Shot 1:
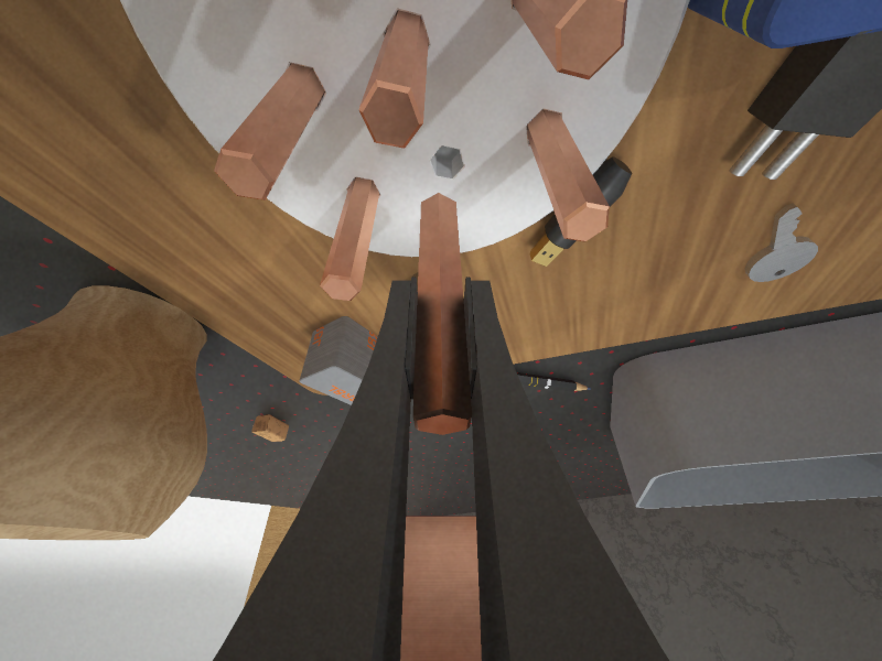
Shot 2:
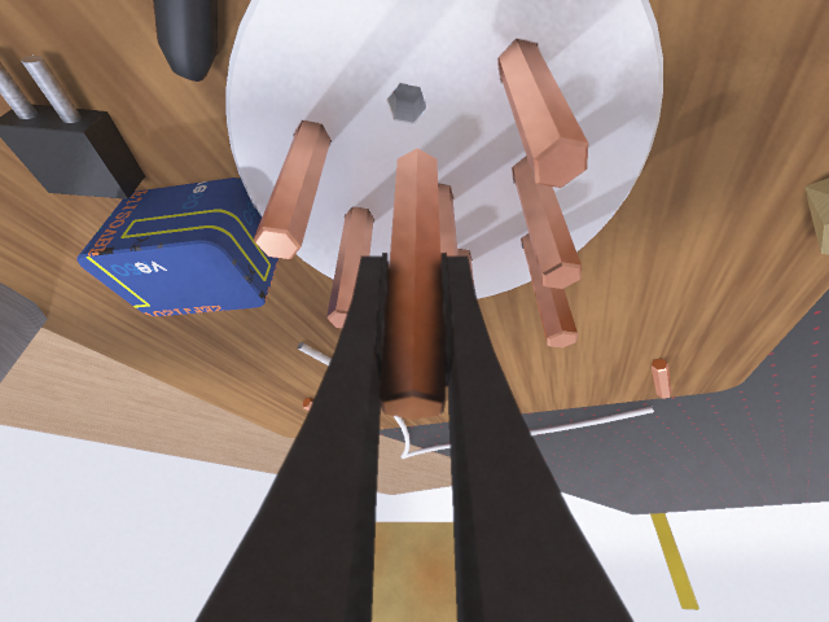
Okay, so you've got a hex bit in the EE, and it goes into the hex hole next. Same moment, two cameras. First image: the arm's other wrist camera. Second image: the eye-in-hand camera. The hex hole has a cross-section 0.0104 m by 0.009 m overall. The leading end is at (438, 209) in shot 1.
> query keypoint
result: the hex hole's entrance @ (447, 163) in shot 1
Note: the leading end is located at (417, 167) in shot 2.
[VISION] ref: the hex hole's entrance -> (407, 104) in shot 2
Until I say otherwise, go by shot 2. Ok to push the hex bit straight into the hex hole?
No. Roll the hex bit 19° counterclockwise, as seen from its back end. Shift the hex bit 2.7 mm left and 1.6 mm to the near side. Then slide it straight in.
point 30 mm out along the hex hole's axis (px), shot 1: (449, 224)
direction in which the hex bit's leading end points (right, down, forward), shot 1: [-0.01, -0.81, 0.59]
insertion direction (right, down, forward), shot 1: [-0.01, -0.81, 0.59]
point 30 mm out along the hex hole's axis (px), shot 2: (404, 170)
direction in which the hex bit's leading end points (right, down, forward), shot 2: [0.01, -0.81, 0.58]
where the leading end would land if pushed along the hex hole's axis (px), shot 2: (417, 111)
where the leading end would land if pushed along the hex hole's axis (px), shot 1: (438, 157)
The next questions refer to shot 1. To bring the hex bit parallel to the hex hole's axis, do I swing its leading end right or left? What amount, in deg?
right, 1°
